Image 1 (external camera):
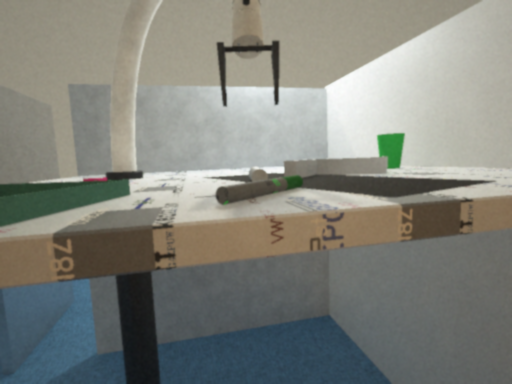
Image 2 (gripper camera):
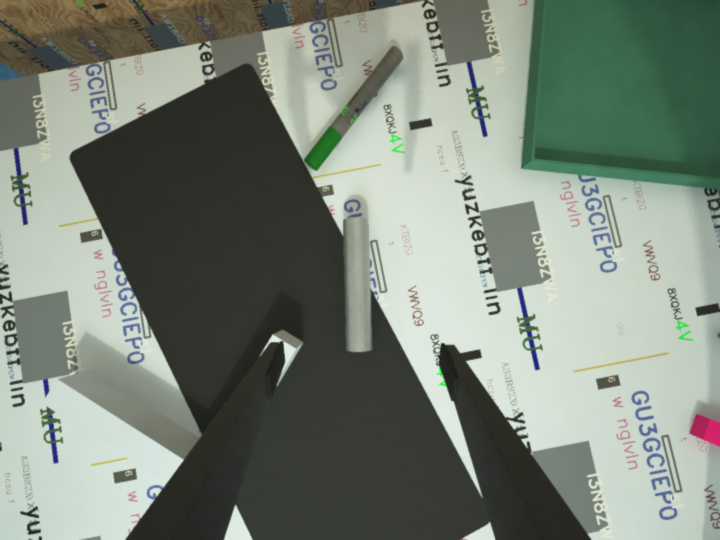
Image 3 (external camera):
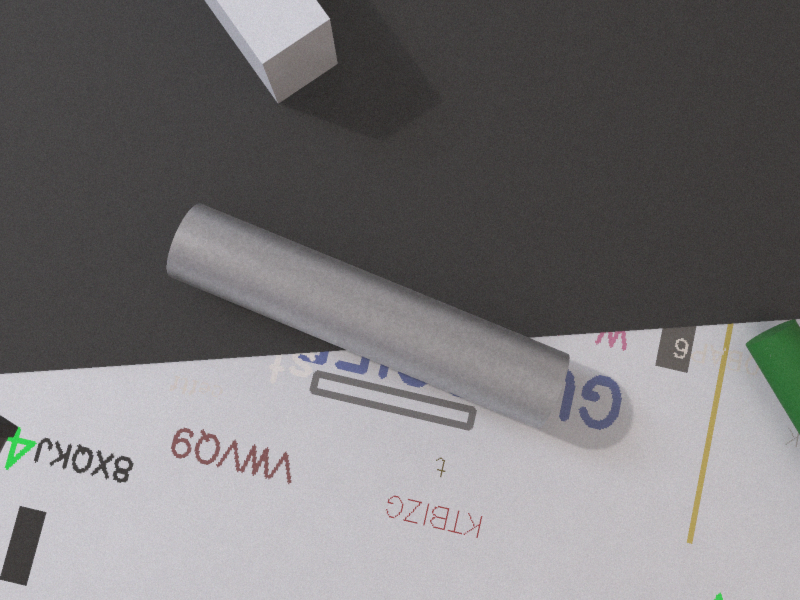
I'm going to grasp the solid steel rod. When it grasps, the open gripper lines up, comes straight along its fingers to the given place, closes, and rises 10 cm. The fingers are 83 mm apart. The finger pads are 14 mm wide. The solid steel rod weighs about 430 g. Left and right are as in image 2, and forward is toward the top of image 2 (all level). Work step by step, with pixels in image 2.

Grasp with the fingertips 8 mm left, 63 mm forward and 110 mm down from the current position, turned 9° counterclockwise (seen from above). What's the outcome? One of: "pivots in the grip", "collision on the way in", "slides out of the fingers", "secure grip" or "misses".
Open fingertips: [307, 263] and [398, 249]
Their height above the table: 23 mm
Way in: clear.
The fingers overlap it by 5 mm from their tips.
They meet a corner or a slope.
That's too steep for friction to hold.
Answer: slides out of the fingers
